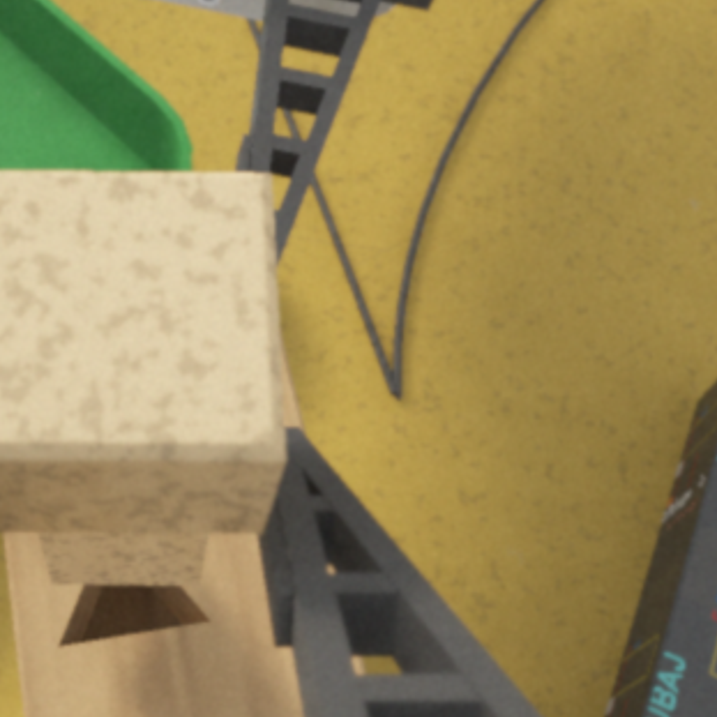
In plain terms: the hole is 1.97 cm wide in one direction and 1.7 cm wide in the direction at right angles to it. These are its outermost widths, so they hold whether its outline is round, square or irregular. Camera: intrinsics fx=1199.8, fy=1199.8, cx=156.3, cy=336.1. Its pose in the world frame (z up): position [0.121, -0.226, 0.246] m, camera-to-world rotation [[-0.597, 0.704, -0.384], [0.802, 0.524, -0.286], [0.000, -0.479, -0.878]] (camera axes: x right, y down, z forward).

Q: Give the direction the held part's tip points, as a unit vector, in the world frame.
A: [-0.03, -0.04, -1.00]
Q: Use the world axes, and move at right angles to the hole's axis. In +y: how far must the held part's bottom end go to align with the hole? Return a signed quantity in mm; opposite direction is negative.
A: 2.3
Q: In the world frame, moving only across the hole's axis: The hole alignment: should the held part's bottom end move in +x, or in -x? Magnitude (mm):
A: 3.0 mm +x
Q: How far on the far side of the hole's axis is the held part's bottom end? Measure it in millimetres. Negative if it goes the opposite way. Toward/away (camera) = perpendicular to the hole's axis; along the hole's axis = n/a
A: 3.8
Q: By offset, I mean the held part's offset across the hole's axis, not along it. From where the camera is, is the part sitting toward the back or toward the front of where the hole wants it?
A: back
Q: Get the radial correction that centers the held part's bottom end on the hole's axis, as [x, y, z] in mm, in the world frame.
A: [3.0, 2.3, 0.0]
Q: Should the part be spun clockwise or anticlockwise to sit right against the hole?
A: anticlockwise
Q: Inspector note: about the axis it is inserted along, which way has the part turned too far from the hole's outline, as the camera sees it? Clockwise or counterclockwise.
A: clockwise
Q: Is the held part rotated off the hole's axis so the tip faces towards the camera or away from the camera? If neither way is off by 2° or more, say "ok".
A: Away
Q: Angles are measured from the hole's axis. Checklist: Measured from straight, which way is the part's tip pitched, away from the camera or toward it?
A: The tip is pitched 3° away from the camera.
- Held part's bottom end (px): (126, 543)
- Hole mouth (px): (127, 590)
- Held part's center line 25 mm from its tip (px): (123, 477)
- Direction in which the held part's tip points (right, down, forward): [-0.01, 0.43, 0.90]
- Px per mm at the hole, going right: 7.8
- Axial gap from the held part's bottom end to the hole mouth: 7.5 mm
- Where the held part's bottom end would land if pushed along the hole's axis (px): (127, 562)
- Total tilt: 3°
